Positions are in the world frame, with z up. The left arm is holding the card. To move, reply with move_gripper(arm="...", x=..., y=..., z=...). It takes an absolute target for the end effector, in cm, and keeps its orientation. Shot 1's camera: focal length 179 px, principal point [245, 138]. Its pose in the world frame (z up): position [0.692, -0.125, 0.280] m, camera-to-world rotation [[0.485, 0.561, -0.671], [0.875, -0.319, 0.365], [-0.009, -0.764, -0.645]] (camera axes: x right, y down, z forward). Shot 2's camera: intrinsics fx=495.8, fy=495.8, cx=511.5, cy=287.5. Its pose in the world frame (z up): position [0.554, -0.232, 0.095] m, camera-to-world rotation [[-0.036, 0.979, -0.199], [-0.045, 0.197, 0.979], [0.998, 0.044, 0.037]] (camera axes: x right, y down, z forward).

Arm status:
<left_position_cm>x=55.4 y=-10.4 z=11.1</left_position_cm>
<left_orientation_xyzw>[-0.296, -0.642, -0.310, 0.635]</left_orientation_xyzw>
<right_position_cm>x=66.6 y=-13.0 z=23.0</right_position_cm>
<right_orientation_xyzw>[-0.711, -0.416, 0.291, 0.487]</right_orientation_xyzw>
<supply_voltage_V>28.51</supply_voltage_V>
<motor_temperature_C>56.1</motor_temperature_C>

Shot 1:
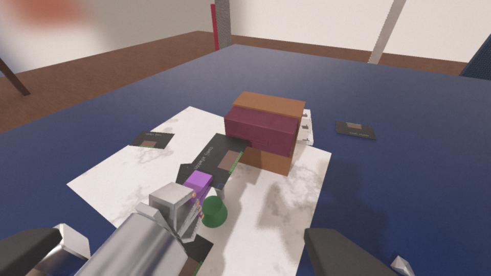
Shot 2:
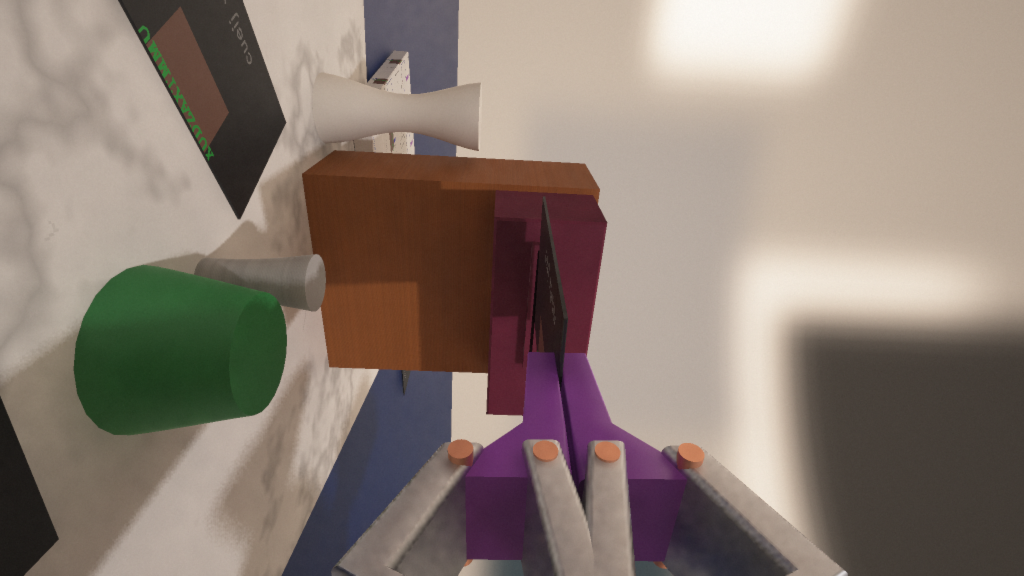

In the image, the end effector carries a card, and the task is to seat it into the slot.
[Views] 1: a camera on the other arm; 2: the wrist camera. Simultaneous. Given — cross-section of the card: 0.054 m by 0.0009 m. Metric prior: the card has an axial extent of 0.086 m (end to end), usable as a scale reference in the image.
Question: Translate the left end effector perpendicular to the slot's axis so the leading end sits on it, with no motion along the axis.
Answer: move_gripper(arm="left", x=57.2, y=-9.0, z=11.1)

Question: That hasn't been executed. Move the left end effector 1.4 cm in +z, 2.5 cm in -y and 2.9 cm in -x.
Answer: move_gripper(arm="left", x=52.5, y=-12.9, z=12.5)
